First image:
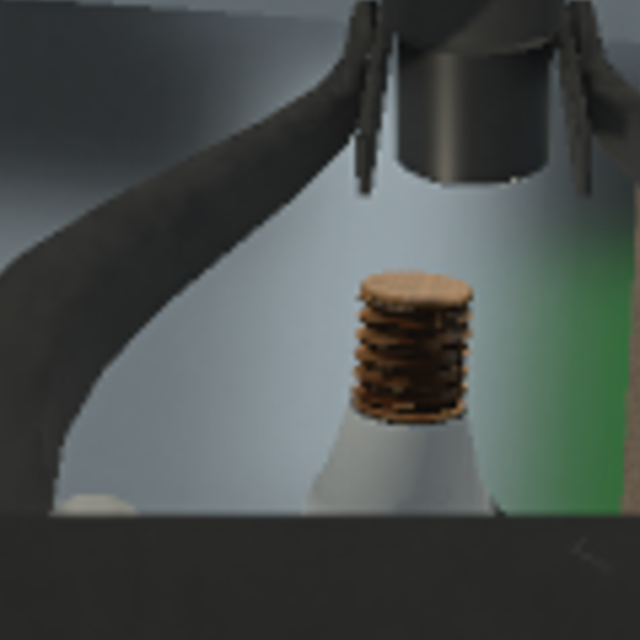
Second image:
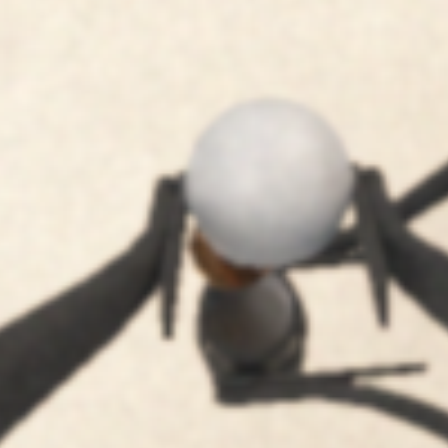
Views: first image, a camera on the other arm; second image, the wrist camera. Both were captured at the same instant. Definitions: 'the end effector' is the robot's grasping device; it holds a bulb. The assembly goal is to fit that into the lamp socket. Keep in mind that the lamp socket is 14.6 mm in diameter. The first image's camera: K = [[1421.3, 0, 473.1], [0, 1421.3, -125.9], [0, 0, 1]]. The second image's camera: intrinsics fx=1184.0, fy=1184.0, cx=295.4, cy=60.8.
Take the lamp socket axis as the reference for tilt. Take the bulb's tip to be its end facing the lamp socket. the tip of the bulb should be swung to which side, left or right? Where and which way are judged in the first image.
left

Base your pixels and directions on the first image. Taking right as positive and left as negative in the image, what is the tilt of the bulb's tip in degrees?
5°

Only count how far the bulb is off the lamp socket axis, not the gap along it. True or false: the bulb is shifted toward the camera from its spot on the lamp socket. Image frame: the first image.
False

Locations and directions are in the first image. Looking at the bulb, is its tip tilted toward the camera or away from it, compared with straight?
away

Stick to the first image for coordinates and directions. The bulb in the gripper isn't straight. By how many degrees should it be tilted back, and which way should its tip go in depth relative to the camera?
13°, tip toward the camera

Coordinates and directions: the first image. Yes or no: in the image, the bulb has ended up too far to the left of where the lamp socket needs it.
Yes

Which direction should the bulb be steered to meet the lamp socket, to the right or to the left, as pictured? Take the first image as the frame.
It should be steered to the right.

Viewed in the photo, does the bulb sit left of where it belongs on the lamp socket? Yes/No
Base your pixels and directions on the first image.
Yes
